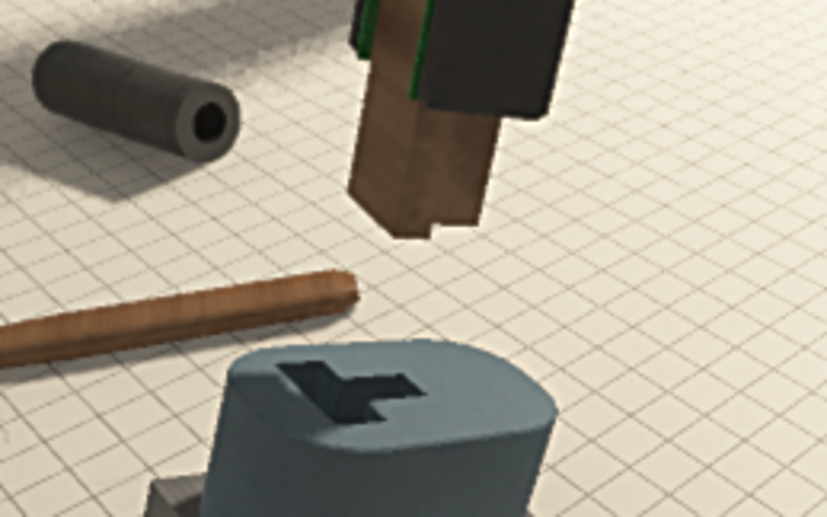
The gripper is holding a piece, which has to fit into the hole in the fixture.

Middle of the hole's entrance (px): (362,389)
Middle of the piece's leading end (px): (420,219)
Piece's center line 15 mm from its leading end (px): (441,118)
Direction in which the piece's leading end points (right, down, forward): [-0.28, 0.89, 0.36]
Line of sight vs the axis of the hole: 64°
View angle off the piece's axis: 71°
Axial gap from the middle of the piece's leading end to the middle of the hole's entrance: 24.7 mm
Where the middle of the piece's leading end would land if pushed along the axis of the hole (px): (381,372)
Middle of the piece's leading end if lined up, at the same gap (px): (402,230)
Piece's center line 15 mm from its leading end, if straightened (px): (446,119)
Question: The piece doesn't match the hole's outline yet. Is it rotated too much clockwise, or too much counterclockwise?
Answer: It's rotated too much clockwise.
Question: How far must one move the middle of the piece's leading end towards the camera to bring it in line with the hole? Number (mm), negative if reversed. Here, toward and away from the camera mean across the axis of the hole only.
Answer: 7.1
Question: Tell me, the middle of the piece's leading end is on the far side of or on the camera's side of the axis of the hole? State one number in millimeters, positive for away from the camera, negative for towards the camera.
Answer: 7.1
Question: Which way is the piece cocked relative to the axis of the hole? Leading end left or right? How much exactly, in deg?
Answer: Right, 2°
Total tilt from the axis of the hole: 3°
